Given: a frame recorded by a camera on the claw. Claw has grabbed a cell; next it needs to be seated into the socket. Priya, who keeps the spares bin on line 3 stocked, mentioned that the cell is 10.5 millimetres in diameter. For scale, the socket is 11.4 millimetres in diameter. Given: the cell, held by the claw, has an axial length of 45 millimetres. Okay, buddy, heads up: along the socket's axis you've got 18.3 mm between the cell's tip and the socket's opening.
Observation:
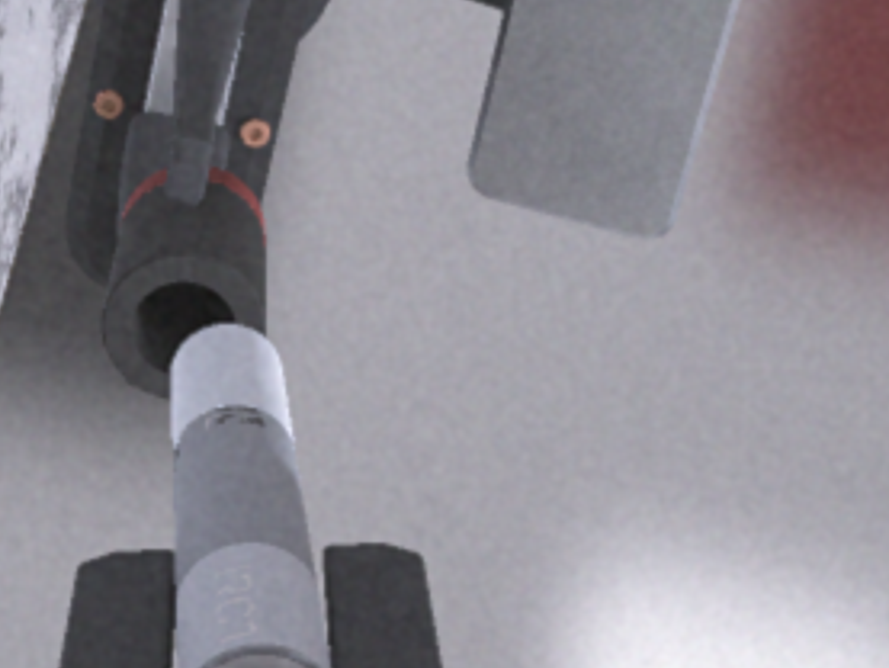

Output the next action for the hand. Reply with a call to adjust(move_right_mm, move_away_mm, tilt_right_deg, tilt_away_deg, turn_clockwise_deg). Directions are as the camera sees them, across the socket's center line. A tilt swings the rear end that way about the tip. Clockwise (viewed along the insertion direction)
adjust(-4.6, 5.7, -4, 1, 0)
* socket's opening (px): (183, 329)
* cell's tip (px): (226, 372)
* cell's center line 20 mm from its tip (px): (238, 498)
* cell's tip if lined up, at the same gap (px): (174, 422)
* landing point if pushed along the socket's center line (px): (229, 284)
